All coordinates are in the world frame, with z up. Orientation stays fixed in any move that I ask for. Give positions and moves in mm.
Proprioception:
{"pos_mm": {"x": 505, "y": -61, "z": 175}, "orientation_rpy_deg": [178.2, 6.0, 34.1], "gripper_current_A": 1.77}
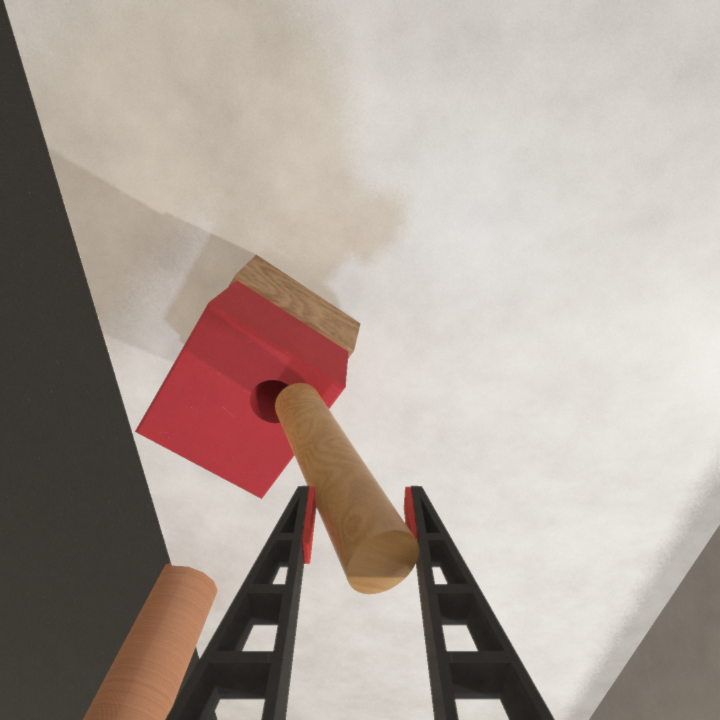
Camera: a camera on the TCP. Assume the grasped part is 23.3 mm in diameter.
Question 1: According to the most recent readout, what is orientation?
[178.2, 6.0, 34.1]
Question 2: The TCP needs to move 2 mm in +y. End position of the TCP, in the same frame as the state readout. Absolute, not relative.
{"x": 505, "y": -59, "z": 175}
